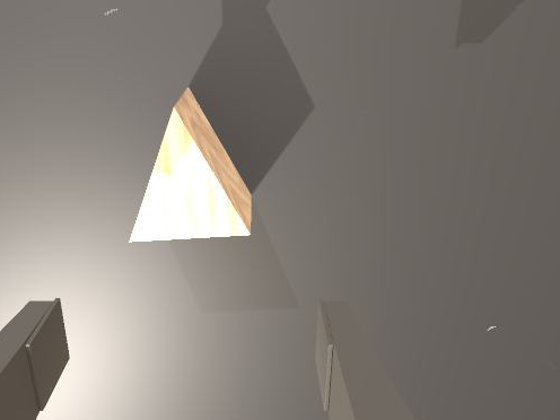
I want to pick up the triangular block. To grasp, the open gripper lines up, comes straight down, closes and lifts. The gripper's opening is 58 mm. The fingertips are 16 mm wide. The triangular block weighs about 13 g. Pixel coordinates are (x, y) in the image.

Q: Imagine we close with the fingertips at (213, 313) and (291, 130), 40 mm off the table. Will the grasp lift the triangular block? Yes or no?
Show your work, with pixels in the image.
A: Way in: clear.
Between the pads: nothing. They close 6 mm short of it.
Answer: No
